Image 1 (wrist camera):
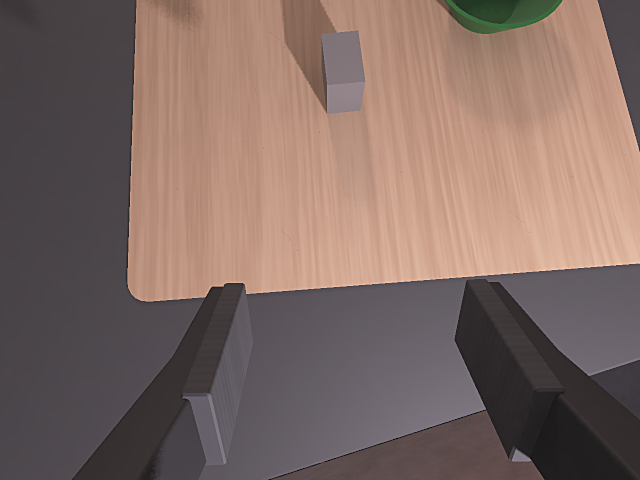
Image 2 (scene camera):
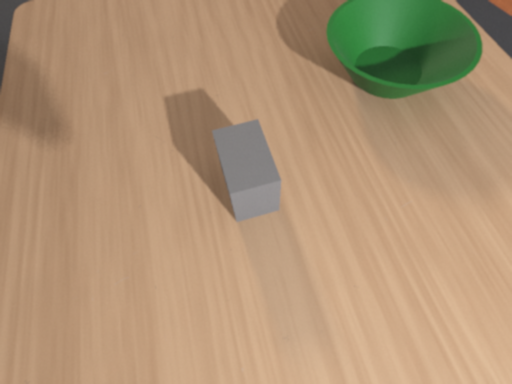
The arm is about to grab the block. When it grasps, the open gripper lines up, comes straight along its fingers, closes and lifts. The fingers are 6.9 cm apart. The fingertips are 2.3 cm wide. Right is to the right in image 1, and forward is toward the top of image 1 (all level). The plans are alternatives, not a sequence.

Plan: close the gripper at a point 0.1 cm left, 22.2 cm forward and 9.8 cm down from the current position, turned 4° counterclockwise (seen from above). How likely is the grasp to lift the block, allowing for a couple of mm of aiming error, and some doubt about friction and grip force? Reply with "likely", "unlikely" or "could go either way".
unlikely

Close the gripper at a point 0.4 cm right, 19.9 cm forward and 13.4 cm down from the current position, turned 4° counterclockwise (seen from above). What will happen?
It's held firmly, and lifts cleanly.

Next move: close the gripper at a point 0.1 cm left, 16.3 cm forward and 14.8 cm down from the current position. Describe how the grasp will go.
A finger hits the table on the way in.

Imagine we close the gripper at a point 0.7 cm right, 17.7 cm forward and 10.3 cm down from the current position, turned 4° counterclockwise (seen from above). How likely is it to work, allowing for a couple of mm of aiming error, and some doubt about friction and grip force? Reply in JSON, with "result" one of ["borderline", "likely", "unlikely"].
{"result": "borderline"}
